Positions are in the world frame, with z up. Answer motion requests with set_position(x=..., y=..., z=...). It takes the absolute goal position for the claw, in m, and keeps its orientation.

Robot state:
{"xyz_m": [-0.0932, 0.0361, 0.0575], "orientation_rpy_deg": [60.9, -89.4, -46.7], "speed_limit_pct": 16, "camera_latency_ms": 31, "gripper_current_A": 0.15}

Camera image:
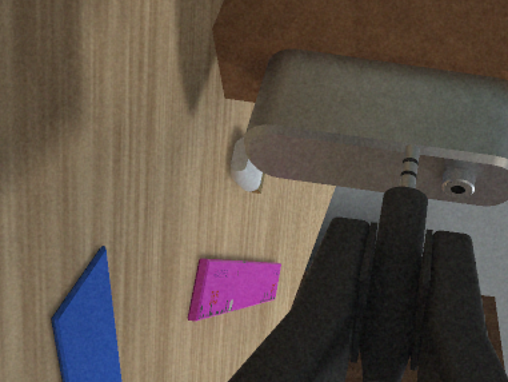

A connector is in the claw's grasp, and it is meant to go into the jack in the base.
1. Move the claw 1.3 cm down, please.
set_position(x=-0.0932, y=0.0361, z=0.0445)
